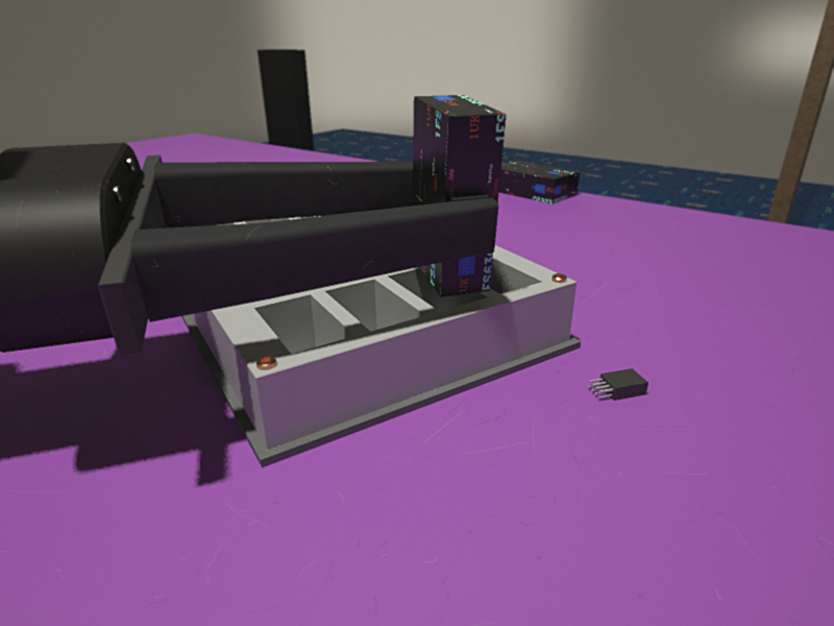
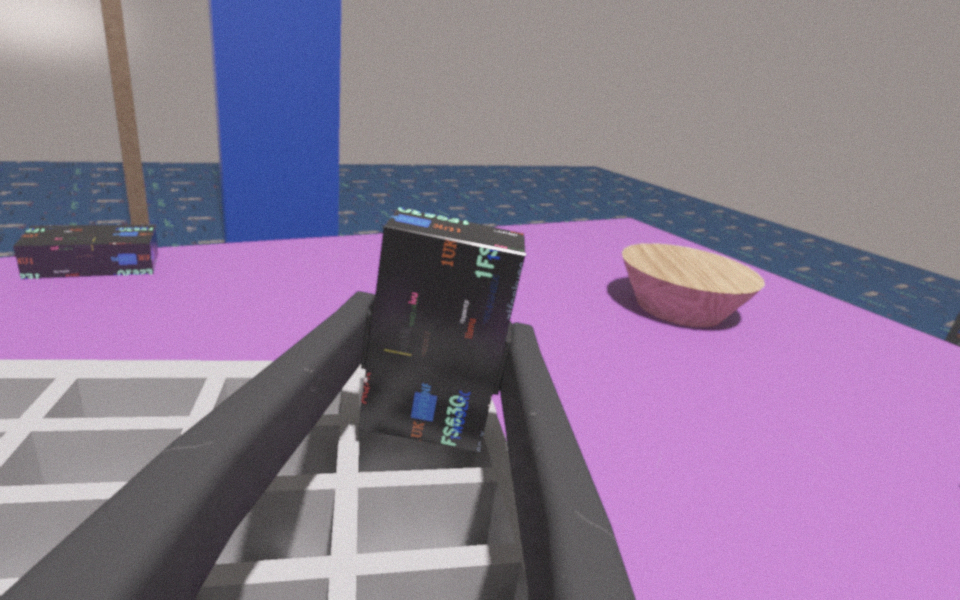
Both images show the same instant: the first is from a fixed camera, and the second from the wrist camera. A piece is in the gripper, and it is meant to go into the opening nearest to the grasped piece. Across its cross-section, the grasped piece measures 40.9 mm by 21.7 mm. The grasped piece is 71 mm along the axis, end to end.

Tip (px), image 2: [423, 421]
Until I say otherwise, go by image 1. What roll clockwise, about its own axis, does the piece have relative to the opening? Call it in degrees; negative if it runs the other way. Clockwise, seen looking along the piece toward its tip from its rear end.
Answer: +14
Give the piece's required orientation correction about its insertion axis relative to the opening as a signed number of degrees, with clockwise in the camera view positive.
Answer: -14°
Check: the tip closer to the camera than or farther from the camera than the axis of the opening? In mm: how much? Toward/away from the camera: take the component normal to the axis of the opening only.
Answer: 4 mm farther
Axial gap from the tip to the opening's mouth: 5 mm
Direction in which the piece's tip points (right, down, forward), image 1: [-0.02, 0.86, 0.50]
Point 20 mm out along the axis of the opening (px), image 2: [428, 396]
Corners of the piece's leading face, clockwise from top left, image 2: [373, 393], [482, 414], [479, 452], [357, 429]
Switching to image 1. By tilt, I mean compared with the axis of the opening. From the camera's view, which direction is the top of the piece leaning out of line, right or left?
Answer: Right
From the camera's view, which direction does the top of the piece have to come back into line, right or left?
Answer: Left
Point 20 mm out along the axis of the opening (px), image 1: [435, 243]
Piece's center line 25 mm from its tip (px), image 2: [434, 360]
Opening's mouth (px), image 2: [423, 445]
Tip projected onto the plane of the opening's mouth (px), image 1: [448, 283]
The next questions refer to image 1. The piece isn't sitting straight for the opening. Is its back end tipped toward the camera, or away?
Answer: Toward
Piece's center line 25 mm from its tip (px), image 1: [451, 219]
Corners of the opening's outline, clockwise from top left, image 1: [386, 276], [431, 265], [488, 297], [439, 311]
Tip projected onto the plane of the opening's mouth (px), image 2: [422, 433]
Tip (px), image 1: [448, 273]
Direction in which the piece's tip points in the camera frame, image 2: [-0.19, 0.90, 0.39]
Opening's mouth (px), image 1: [435, 286]
